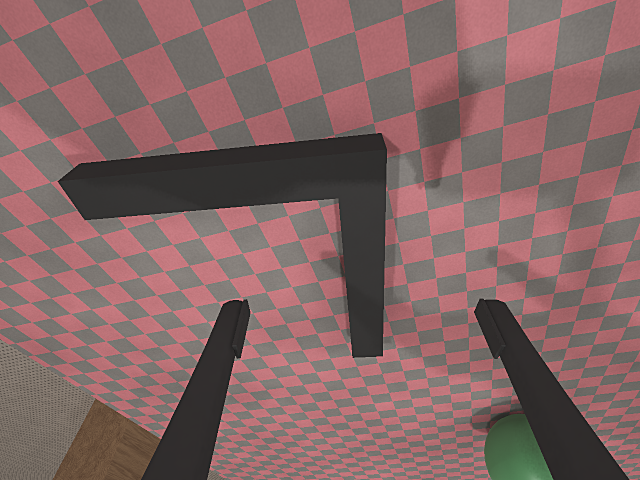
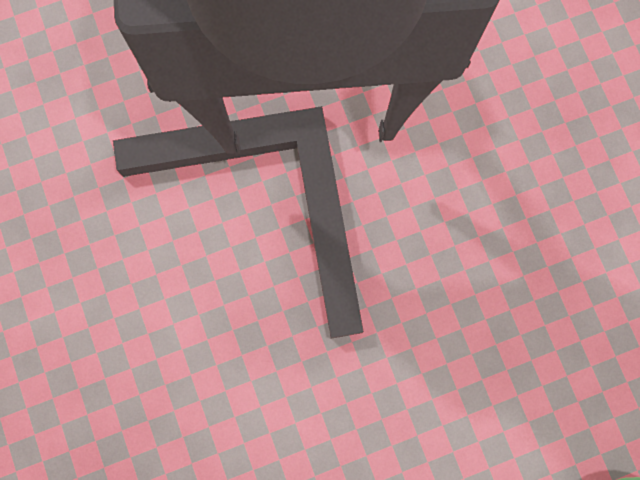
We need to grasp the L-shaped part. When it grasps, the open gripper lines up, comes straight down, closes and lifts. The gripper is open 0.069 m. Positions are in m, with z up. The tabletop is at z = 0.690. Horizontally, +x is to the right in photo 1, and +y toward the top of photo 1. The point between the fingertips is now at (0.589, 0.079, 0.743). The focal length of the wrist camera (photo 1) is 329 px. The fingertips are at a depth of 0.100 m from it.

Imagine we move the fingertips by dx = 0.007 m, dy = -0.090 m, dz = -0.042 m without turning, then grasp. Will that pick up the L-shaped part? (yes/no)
yes

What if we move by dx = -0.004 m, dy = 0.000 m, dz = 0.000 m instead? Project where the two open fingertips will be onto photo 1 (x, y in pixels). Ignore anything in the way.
(237, 305) and (463, 304)

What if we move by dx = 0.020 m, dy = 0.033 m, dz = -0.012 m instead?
(315, 193) and (574, 190)
